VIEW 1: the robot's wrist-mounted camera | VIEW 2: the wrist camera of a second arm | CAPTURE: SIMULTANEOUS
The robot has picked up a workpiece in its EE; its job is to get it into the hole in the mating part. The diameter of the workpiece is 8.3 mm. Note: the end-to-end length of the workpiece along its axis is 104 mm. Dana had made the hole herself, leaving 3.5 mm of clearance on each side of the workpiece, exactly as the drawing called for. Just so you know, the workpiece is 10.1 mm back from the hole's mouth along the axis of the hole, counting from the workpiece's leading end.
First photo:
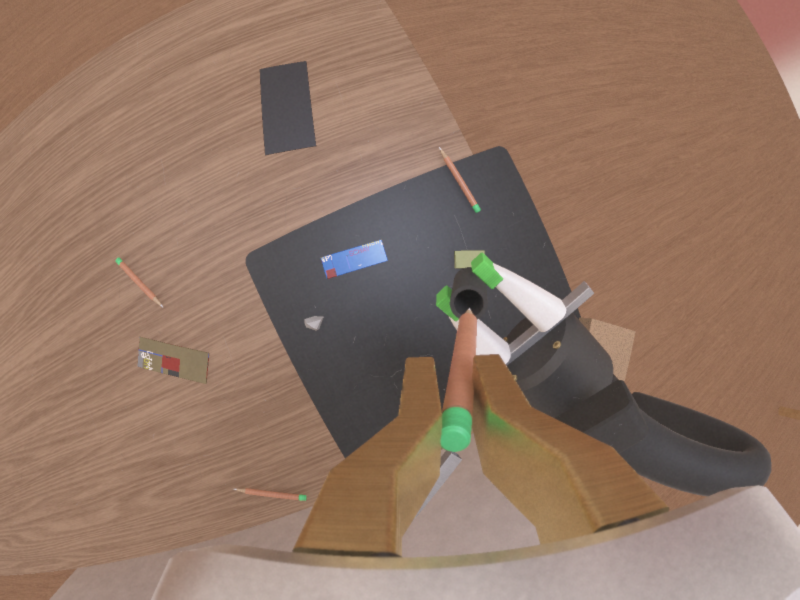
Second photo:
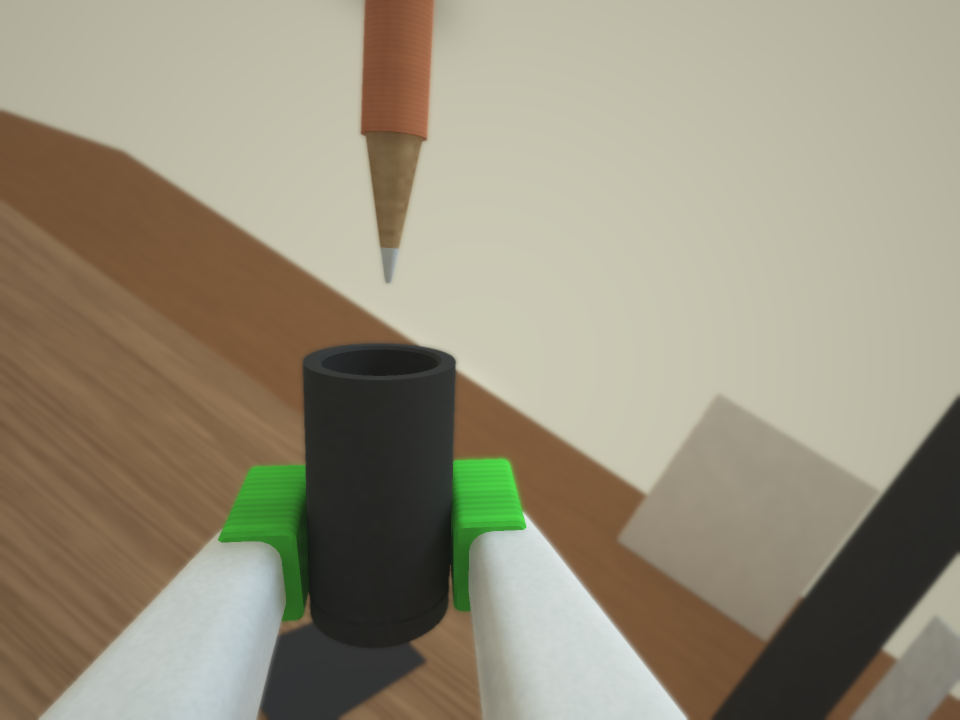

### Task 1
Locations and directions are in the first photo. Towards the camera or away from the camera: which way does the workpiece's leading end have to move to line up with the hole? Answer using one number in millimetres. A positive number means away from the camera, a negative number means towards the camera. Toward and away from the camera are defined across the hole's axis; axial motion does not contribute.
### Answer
0.9
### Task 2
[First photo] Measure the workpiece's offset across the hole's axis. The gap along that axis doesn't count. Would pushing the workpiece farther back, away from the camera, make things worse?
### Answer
No
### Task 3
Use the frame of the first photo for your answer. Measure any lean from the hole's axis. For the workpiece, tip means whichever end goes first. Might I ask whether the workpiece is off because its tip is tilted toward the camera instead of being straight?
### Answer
No
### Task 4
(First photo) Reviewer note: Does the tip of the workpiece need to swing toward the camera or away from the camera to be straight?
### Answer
The tip needs to swing 3.5° toward the camera.
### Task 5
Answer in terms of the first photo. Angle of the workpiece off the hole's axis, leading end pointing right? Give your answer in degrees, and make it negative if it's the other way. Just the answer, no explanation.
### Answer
0.9
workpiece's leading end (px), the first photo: (469, 309)
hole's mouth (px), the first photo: (468, 303)
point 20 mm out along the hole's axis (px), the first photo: (467, 318)
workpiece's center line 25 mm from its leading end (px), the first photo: (467, 327)
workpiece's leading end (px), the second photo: (388, 283)
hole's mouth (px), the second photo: (380, 359)
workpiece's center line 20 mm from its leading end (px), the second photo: (394, 121)
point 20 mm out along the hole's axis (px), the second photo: (380, 204)
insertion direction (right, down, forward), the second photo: [-0.04, 0.97, 0.24]
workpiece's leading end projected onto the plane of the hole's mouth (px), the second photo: (387, 359)
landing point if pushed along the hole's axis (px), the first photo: (469, 302)
